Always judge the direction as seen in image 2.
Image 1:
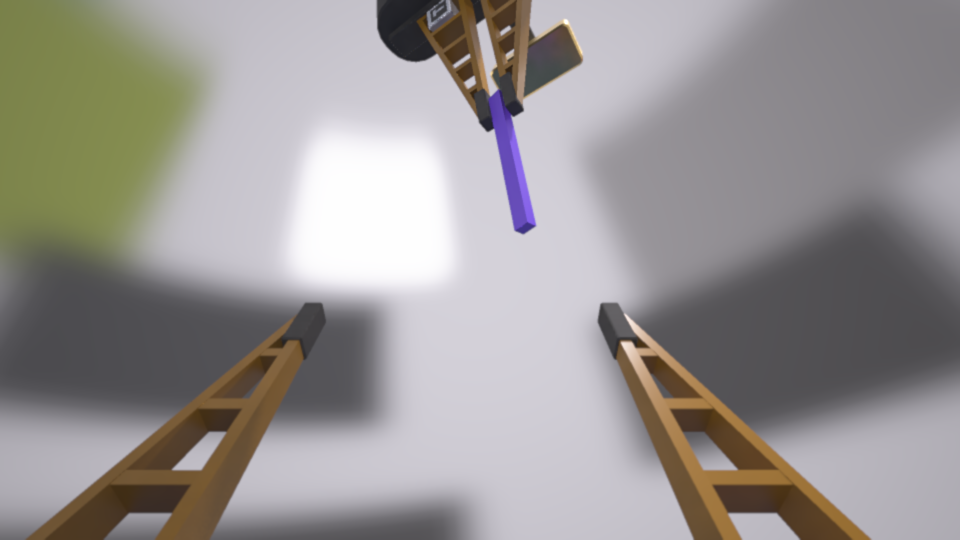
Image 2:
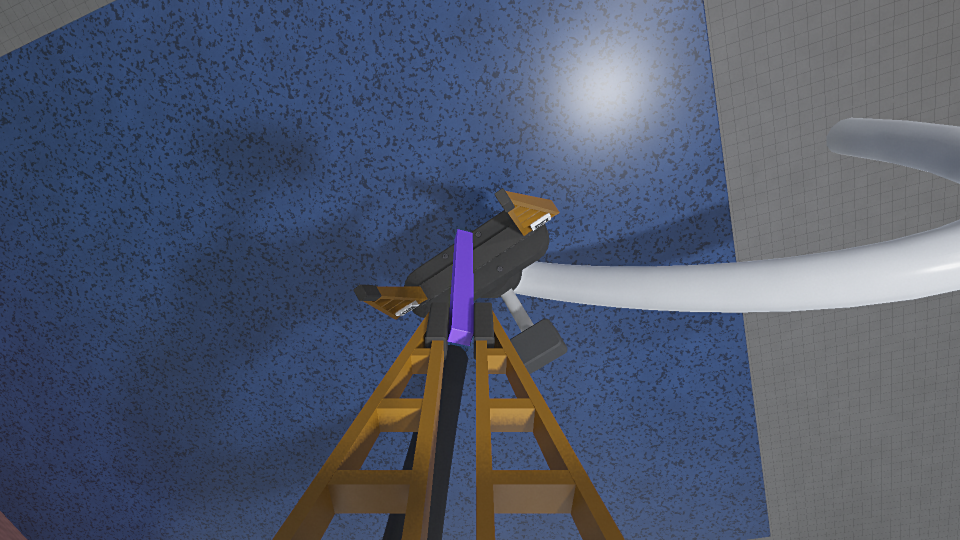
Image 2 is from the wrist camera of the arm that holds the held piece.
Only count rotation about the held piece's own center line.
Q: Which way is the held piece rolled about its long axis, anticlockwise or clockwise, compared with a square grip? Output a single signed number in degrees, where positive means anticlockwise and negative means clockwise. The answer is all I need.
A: -16
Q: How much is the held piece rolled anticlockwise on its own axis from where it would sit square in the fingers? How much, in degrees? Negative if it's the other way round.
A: -16
